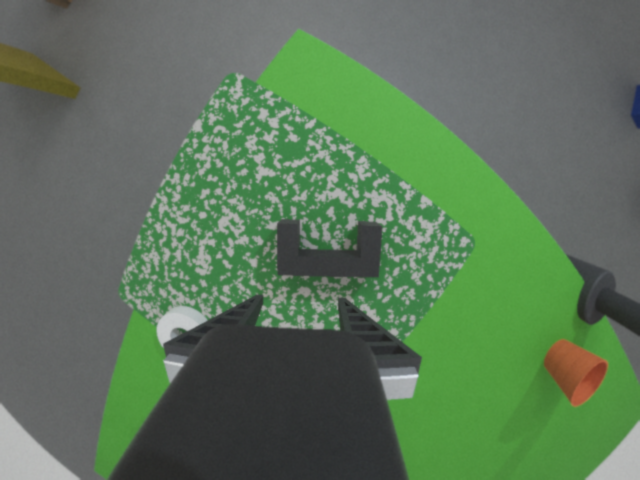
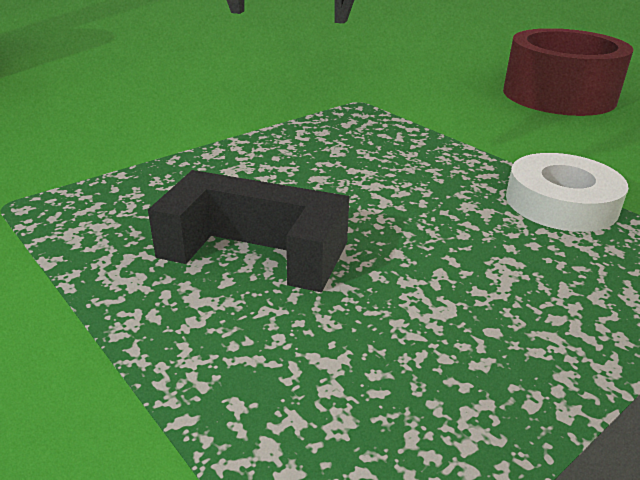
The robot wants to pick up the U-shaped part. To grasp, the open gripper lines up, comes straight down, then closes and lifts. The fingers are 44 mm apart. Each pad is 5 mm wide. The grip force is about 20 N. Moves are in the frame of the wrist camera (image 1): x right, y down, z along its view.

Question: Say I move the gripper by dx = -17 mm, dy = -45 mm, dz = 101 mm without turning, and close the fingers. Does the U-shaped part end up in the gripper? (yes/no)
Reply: yes
